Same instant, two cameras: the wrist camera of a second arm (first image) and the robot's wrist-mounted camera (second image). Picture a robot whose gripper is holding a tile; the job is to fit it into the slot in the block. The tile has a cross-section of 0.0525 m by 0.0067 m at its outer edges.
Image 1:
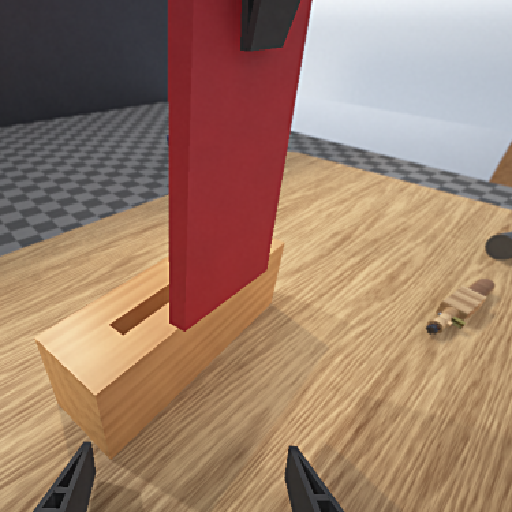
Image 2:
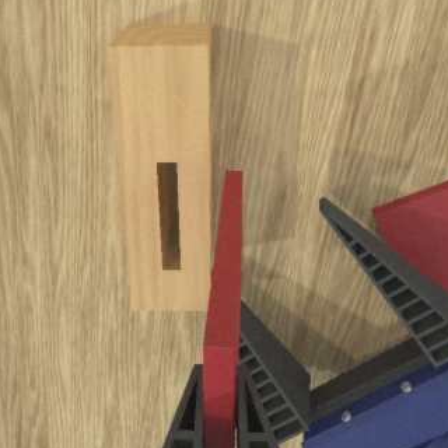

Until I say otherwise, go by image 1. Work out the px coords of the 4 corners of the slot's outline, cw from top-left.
(108, 324), (196, 265), (209, 272), (123, 335)
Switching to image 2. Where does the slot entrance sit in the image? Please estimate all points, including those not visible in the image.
(169, 218)
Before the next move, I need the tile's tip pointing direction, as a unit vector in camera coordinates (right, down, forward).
[0.10, -0.31, 0.95]
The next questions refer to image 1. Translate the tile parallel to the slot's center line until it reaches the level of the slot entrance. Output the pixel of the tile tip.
(220, 321)
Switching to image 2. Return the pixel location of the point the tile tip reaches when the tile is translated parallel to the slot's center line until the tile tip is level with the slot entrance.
(232, 211)
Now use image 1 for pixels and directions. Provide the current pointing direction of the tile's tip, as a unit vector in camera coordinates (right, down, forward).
[0.00, 0.85, 0.53]
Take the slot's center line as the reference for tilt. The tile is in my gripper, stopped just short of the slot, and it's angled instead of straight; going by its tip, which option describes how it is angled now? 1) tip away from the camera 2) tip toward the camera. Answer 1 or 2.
2
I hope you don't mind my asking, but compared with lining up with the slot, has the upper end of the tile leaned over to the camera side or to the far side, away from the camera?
Far side
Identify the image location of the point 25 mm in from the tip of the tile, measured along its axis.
(229, 232)
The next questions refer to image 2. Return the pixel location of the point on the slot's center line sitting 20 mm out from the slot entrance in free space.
(164, 247)
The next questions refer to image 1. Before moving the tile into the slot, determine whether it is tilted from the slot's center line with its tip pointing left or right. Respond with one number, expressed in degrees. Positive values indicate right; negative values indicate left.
0
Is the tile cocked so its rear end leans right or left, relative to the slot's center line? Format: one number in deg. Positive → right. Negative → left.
0
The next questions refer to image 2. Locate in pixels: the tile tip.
(233, 231)
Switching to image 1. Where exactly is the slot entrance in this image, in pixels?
(164, 296)
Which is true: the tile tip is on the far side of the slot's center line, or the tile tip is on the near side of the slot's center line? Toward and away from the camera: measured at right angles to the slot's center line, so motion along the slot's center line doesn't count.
near side
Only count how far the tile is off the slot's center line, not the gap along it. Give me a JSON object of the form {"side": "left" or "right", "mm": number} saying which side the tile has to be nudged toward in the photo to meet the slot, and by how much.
{"side": "left", "mm": 23.8}
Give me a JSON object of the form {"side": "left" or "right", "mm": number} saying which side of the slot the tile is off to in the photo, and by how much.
{"side": "right", "mm": 23.8}
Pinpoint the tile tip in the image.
(223, 294)
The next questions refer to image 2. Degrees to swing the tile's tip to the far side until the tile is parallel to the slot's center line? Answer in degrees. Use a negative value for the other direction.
-4
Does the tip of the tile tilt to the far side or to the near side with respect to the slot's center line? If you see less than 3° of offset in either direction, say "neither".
far side
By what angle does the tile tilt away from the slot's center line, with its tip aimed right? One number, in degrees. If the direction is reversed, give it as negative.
4
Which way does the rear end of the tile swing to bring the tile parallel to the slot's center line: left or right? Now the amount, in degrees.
4° right
